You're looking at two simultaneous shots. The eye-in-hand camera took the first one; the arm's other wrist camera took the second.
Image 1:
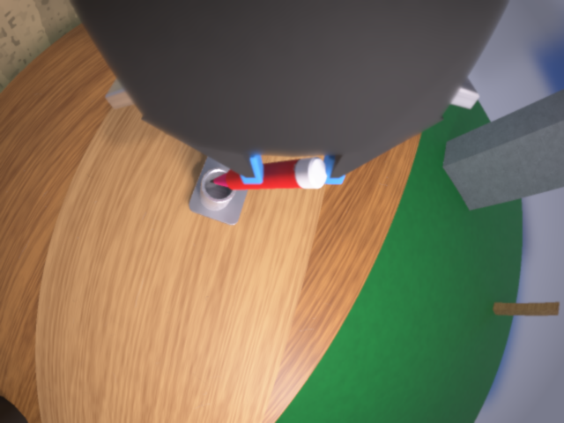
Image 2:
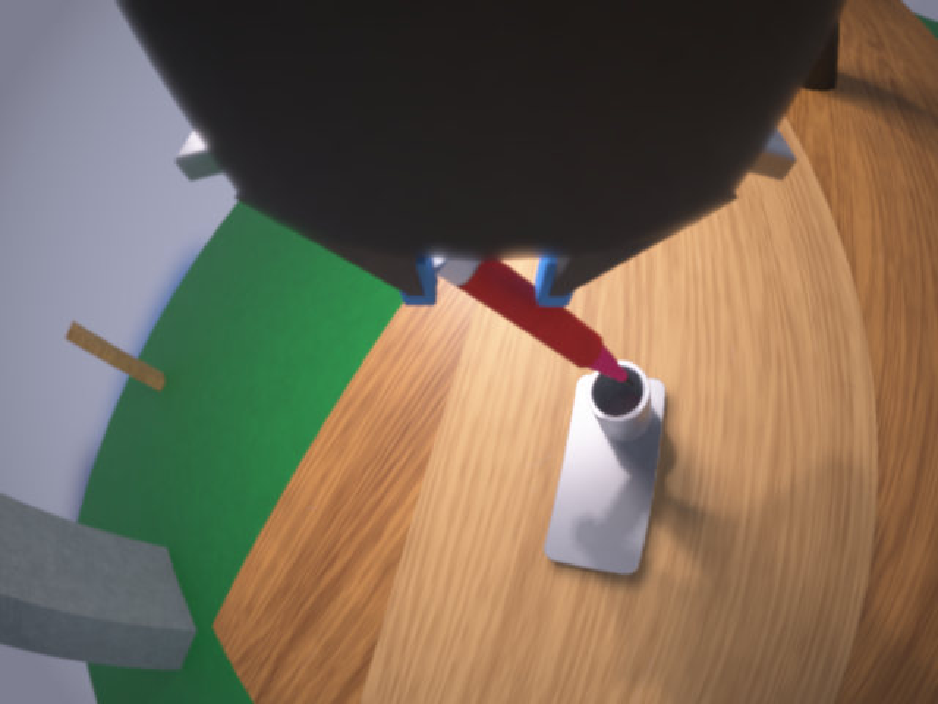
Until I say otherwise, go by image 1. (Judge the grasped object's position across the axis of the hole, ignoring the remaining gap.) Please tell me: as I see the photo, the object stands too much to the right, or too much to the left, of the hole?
Too much to the left
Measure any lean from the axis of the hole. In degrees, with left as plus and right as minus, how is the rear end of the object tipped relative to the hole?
-28.4°
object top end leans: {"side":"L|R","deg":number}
{"side":"R","deg":28.4}
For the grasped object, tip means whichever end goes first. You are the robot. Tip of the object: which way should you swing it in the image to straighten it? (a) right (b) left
a
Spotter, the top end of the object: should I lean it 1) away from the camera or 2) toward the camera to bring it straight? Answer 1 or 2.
1
